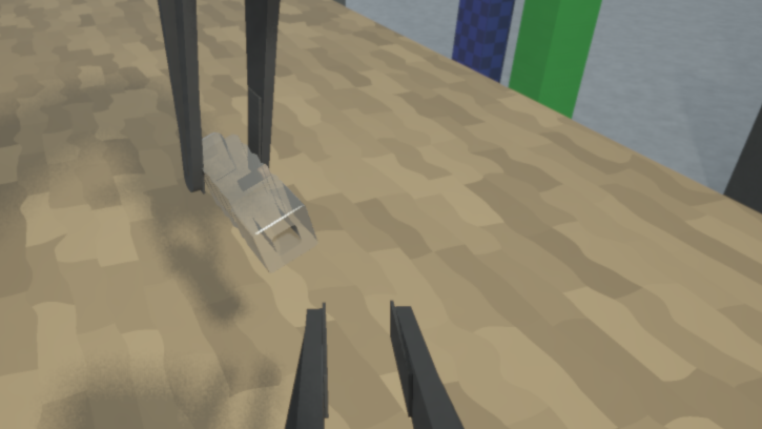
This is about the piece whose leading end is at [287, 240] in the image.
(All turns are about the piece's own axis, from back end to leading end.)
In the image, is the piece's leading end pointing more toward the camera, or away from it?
toward

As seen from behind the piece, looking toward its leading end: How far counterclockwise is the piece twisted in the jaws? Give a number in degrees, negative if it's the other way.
-20

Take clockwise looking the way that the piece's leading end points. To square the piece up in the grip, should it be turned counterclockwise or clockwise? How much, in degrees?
20° counterclockwise

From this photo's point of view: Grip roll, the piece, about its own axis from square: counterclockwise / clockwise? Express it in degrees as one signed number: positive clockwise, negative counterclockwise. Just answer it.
-20
